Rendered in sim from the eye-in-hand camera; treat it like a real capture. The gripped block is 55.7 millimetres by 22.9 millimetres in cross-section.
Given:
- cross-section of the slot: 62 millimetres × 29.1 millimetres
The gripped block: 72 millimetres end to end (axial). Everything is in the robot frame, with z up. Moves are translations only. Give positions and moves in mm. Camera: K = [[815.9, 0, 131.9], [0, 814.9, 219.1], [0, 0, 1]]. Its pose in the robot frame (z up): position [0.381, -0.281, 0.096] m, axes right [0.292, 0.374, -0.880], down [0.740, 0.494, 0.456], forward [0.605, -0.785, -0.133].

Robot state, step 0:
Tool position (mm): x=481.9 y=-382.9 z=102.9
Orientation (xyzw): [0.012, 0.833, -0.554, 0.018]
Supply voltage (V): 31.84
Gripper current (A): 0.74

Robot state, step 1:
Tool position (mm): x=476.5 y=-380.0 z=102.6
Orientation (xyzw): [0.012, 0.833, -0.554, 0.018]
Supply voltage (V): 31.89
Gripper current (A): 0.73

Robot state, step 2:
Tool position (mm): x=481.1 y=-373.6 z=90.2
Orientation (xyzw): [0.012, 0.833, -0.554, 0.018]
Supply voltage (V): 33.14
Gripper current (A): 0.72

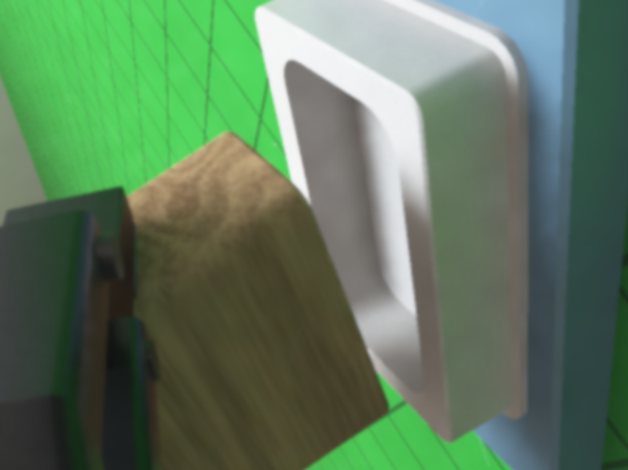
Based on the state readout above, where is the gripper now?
x=481.1 y=-373.6 z=90.2
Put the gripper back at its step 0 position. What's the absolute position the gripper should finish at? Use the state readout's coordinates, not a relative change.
x=481.9 y=-382.9 z=102.9
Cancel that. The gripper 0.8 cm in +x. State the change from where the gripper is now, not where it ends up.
x=8.0 y=0.0 z=0.0
